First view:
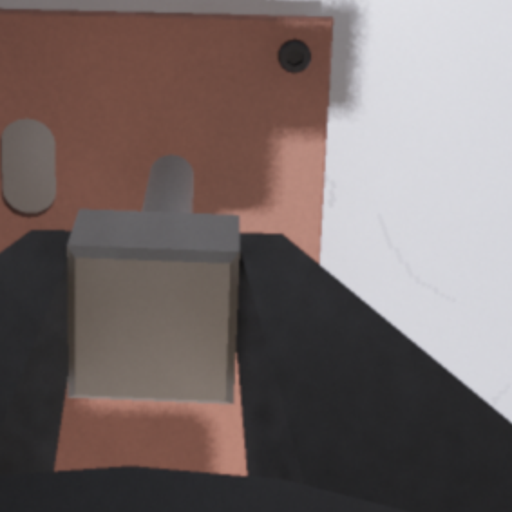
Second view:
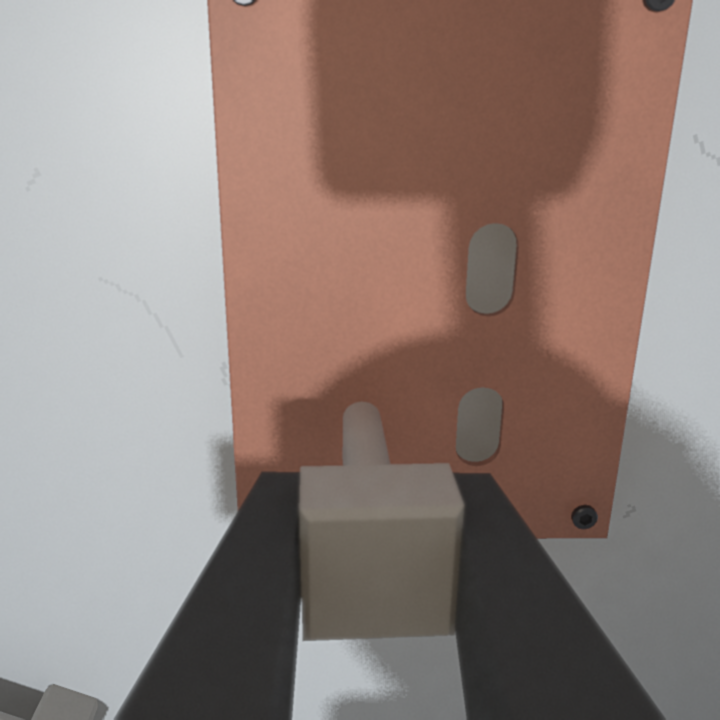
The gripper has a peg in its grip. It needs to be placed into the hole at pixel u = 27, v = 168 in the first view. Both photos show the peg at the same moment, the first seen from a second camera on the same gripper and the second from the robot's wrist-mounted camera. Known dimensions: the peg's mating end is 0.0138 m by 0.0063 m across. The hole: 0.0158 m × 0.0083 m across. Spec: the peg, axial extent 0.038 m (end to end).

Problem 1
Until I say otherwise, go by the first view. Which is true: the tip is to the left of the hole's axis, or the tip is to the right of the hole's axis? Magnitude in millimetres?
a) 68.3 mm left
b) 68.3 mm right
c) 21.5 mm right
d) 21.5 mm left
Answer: c
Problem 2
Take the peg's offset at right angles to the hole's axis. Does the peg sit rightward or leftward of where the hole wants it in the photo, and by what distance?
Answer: Rightward, 21.5 mm
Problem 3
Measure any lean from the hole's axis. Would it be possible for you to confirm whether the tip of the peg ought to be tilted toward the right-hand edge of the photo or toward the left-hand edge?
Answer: It ought to be tilted toward the left-hand edge.
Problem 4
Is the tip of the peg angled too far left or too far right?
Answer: Too far right
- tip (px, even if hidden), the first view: (171, 198)
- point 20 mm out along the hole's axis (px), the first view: (6, 225)
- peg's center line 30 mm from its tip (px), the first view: (156, 298)
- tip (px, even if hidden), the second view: (361, 437)
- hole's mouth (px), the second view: (479, 427)
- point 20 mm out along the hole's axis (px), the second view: (503, 485)
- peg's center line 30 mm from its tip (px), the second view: (376, 542)
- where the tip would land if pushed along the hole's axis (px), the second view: (360, 420)
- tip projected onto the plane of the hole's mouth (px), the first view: (172, 181)
